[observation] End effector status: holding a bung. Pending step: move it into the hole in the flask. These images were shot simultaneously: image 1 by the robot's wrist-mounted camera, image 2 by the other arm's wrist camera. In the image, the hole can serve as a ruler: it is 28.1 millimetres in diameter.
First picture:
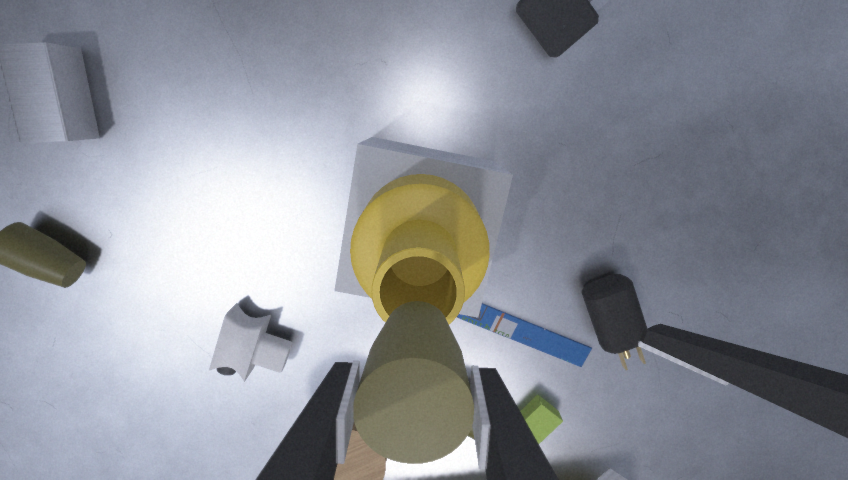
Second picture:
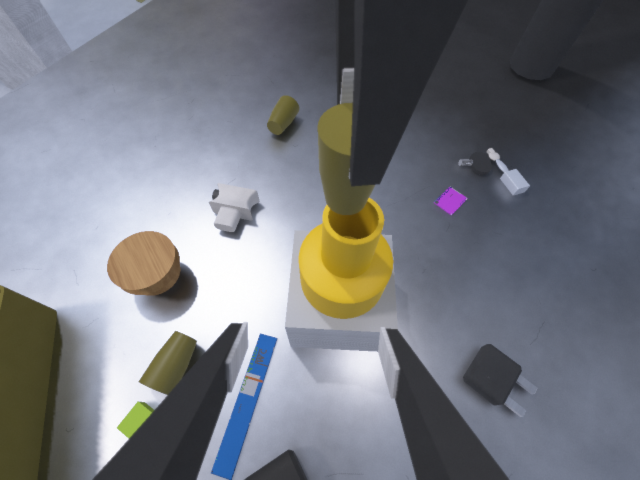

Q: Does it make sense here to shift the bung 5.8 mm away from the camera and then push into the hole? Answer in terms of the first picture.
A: No. That move goes the wrong way. Shift the bung 5.8 mm toward the camera. Then slide it straight in.
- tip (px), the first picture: (417, 330)
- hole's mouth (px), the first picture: (418, 293)
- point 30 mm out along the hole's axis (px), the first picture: (416, 329)
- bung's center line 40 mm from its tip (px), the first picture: (414, 400)
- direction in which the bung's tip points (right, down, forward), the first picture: [0.00, -0.26, 0.97]
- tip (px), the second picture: (345, 198)
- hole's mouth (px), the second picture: (353, 217)
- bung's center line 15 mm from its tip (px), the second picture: (348, 178)
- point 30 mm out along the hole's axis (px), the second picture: (359, 182)
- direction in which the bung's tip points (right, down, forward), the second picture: [-0.01, 0.49, 0.87]
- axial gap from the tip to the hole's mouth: 18.7 mm
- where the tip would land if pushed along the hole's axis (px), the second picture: (343, 218)
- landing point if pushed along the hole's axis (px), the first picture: (417, 307)

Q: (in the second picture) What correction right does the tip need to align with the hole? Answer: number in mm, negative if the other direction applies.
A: 5.6

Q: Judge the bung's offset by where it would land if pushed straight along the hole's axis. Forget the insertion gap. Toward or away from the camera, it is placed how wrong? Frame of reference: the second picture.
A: Too much toward the camera

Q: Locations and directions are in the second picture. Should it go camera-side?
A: No.
